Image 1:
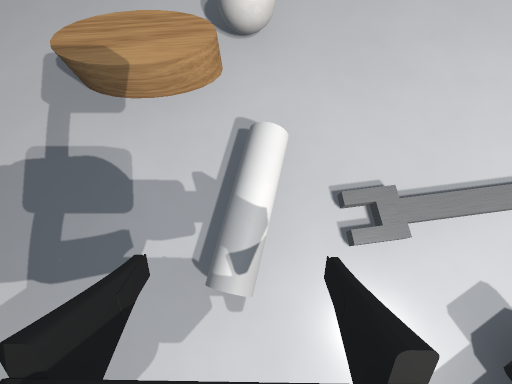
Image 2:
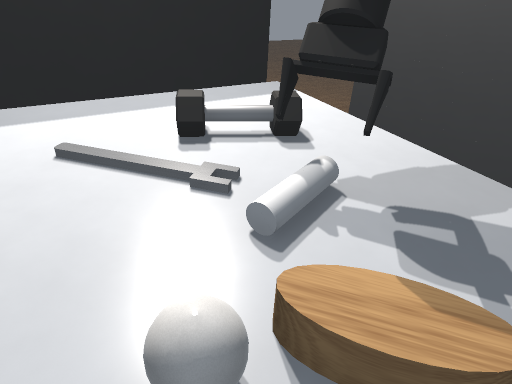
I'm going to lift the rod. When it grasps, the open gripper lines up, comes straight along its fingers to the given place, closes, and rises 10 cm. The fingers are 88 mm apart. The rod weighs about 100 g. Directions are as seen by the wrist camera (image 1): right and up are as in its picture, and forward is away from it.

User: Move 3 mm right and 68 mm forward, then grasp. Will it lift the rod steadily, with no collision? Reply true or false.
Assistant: true
